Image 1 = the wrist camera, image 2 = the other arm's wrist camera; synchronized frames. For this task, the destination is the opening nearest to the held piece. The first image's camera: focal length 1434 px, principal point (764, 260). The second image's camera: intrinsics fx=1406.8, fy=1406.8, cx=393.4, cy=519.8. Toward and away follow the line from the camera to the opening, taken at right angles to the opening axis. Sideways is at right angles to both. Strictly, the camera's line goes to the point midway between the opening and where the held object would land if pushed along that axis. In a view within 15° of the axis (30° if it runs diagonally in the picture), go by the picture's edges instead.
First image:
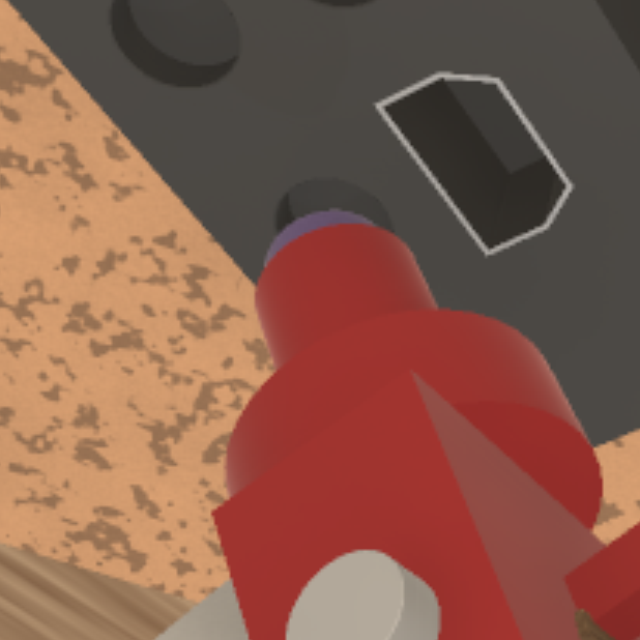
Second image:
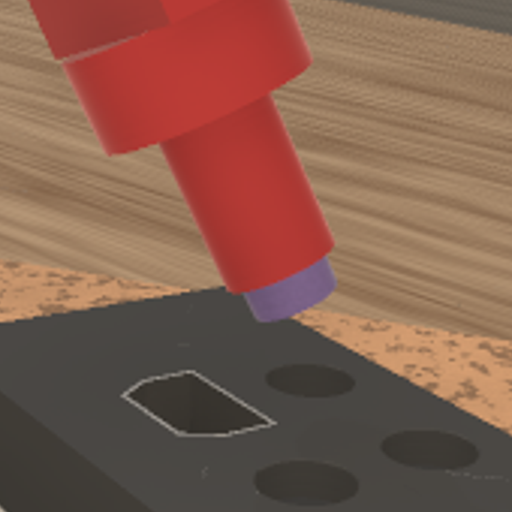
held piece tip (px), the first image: (325, 258)
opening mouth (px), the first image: (334, 229)
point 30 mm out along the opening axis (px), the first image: (261, 390)
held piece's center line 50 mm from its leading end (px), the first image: (464, 605)
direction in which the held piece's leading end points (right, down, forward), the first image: [-0.44, -0.58, 0.69]
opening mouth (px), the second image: (310, 379)
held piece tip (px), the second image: (297, 301)
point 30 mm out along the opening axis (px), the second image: (321, 183)
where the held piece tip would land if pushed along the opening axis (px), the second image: (292, 393)
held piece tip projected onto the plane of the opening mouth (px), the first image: (356, 189)
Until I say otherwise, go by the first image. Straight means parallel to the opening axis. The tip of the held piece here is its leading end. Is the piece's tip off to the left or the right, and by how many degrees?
The left, 25°
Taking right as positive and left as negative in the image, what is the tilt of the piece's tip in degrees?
-25°
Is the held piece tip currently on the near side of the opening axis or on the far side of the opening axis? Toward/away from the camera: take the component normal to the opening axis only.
near side
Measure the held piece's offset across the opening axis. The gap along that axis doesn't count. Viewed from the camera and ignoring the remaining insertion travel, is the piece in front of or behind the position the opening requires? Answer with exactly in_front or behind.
in_front
